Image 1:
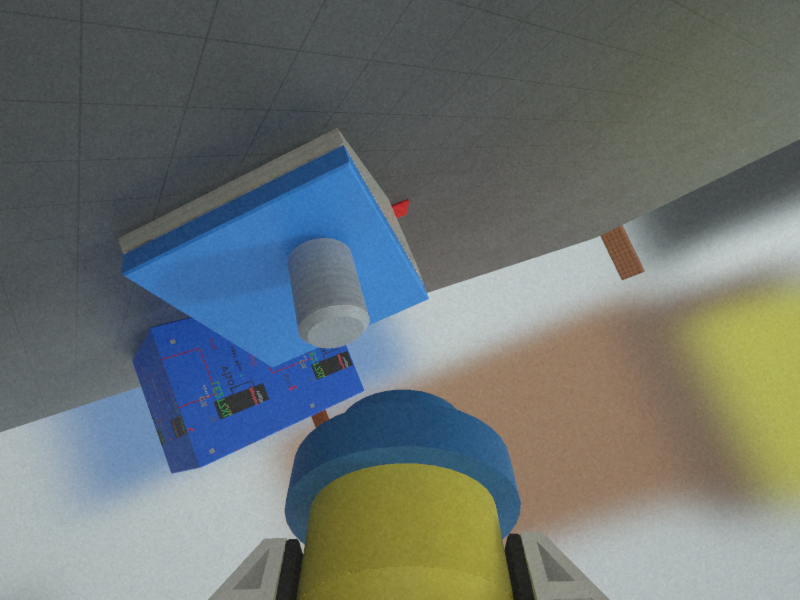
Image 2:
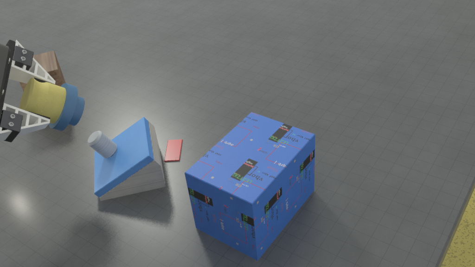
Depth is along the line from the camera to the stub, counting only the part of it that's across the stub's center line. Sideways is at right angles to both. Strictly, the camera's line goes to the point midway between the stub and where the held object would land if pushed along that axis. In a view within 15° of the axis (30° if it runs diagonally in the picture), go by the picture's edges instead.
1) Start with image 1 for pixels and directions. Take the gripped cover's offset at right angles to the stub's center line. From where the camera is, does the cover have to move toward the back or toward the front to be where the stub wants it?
front
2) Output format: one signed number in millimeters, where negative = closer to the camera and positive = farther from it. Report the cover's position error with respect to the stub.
4.1
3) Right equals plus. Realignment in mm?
-9.5 mm
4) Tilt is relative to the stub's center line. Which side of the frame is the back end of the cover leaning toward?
Left
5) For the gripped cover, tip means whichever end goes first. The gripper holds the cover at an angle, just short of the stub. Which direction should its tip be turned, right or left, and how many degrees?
Left, 13 degrees
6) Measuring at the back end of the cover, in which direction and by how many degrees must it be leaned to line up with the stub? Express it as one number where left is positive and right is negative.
-13°
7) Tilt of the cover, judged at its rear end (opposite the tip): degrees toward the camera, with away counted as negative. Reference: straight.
19°
